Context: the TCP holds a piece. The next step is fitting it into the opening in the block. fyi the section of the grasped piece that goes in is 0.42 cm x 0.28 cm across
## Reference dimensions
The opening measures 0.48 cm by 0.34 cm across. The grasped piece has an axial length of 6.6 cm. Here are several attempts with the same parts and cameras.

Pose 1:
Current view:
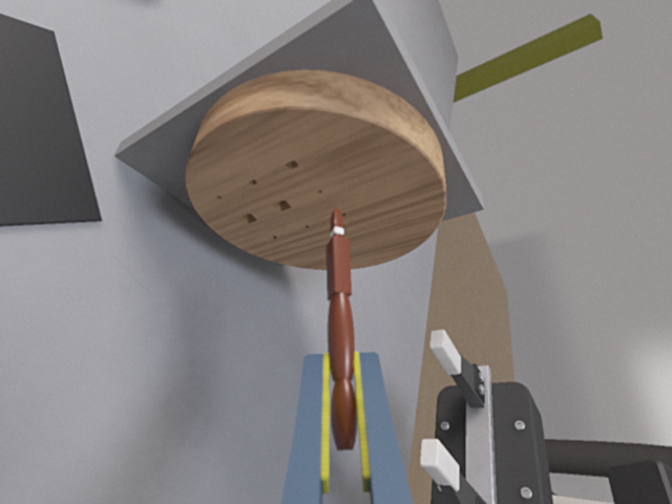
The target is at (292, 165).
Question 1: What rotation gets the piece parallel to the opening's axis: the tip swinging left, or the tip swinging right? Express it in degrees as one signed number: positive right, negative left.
6
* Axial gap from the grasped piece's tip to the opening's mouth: 27.4 mm

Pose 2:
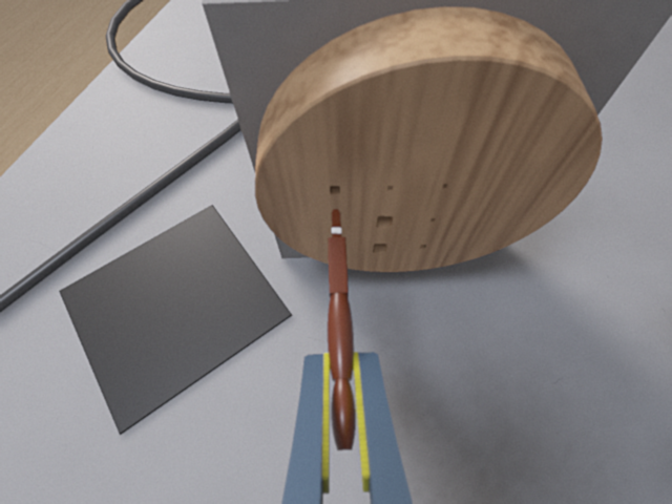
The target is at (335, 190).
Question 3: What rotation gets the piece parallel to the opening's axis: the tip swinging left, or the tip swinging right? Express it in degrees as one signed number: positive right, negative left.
0
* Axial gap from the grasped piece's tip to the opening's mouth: 8.0 mm

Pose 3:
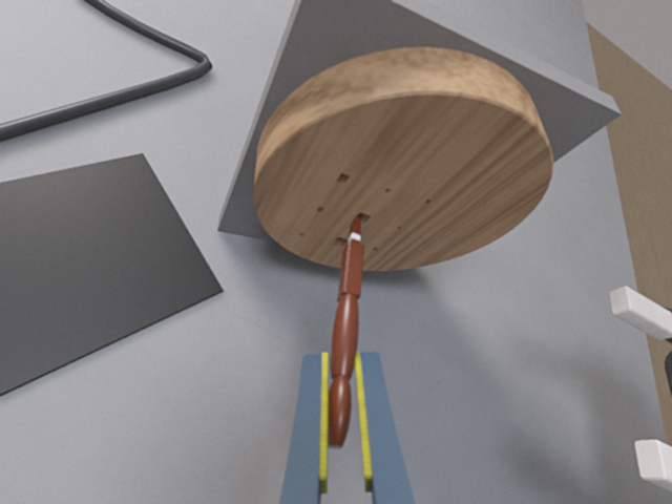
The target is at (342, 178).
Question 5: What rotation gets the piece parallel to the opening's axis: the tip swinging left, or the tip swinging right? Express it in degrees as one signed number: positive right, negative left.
-7
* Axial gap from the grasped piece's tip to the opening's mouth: 16.3 mm

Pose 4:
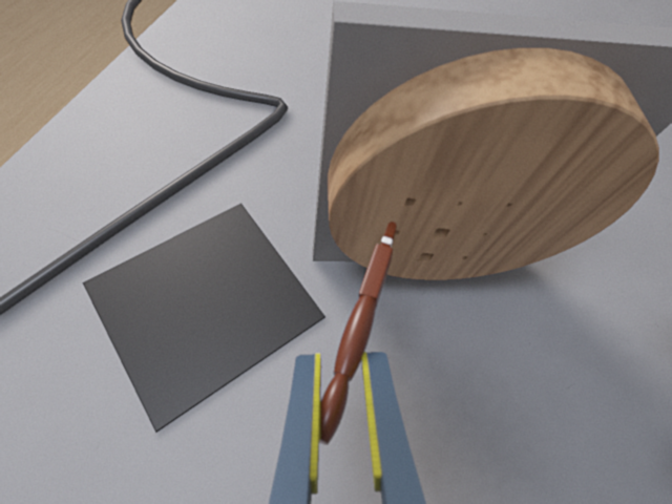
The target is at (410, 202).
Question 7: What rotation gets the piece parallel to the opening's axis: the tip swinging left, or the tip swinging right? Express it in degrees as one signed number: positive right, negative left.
-19
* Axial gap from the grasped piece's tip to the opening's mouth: 11.1 mm

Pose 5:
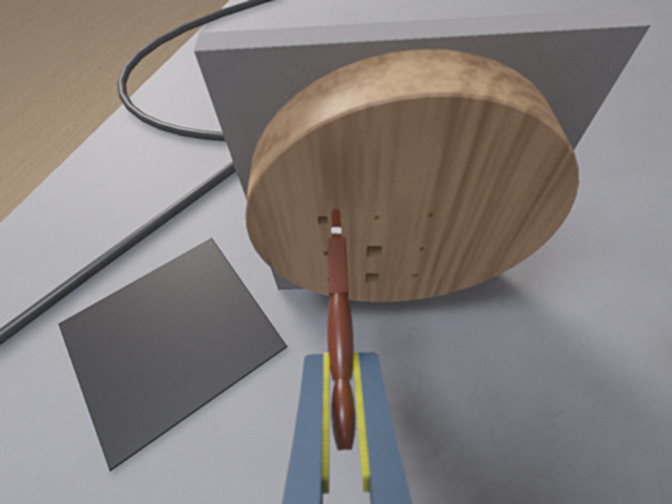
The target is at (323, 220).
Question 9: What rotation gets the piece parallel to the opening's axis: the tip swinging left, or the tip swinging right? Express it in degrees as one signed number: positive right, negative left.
0
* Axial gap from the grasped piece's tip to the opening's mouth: 2.4 mm

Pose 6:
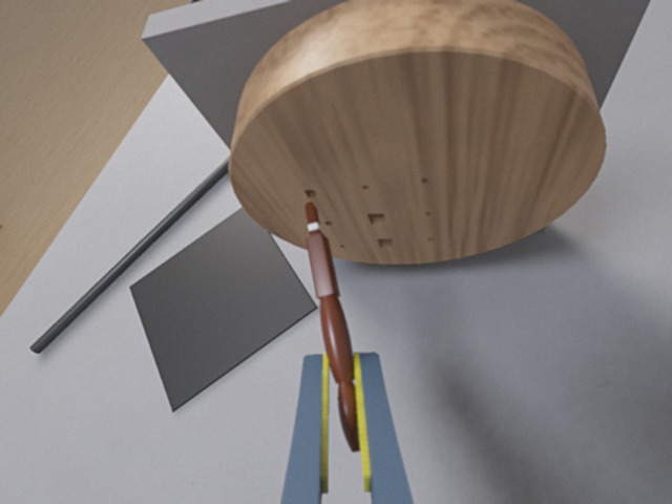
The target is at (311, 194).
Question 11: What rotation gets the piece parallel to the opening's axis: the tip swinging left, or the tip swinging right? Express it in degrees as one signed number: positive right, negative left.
14
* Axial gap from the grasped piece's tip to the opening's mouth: 7.6 mm

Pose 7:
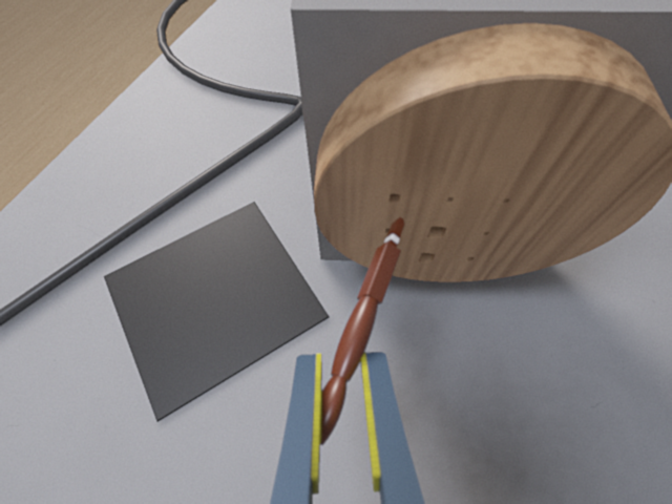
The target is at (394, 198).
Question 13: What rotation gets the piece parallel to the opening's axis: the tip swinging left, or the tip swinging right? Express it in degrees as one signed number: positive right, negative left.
-19
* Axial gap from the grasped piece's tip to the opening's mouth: 8.9 mm

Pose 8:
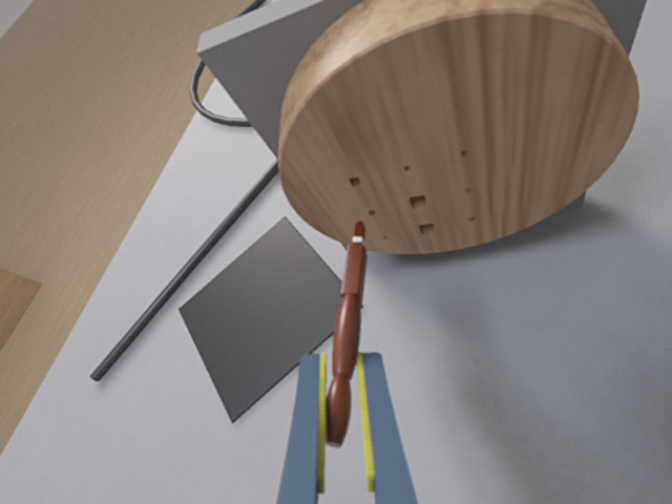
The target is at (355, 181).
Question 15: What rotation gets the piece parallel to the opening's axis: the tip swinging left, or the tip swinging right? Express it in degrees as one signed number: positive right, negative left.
-8
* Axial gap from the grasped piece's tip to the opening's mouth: 14.5 mm
